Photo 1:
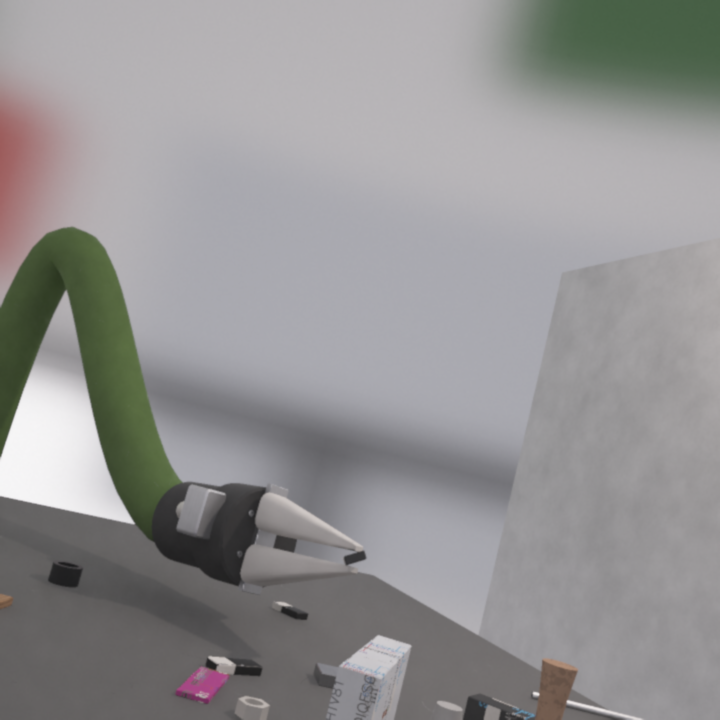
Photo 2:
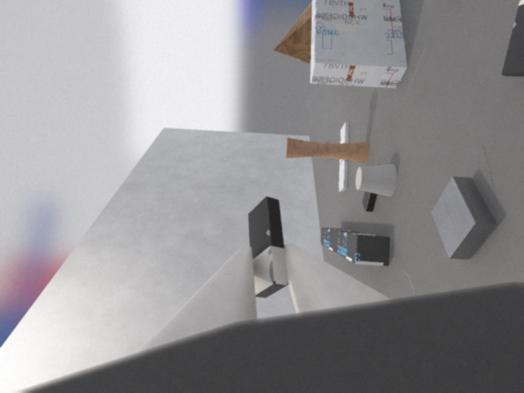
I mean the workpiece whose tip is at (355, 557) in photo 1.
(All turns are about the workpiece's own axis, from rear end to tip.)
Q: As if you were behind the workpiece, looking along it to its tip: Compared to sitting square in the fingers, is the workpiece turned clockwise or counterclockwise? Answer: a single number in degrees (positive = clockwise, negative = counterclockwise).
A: 30.2
